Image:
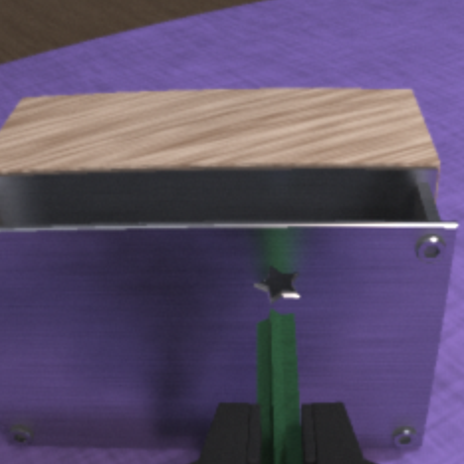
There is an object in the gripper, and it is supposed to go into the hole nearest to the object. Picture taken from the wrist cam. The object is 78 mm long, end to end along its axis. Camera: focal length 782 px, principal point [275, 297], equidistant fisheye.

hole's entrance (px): [278, 285]
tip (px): [277, 322]
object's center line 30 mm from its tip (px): [280, 428]

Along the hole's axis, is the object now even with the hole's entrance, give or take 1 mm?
no
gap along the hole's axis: 7.5 mm
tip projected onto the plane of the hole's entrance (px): [277, 301]

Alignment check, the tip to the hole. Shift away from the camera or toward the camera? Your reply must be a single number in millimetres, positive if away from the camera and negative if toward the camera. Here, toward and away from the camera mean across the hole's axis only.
-4.5

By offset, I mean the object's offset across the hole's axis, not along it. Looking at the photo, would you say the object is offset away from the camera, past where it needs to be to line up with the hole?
Yes

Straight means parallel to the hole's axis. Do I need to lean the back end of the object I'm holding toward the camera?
Yes.

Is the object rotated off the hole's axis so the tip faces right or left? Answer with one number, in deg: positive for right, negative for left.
-1
